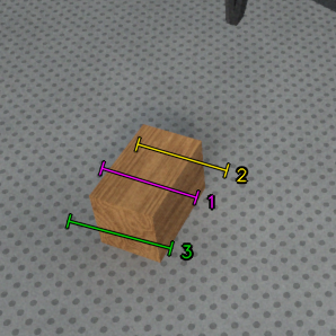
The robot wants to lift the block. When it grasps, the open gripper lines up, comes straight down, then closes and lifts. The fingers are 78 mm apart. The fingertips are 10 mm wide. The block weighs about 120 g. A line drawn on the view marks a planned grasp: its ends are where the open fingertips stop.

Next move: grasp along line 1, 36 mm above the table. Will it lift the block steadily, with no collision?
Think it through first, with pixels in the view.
Open fingertips: (101, 168) and (196, 197)
Way in: clear.
The fingers overlap it by 18 mm from their tips.
Width at the pads: 48 mm
Once gripped, the pads press on it head-on.
Weight: about 120 g
Center of mass: (151, 191), 2 mm horizontally from the middle of where it's gripped
The pads can hold that.
Answer: Yes.
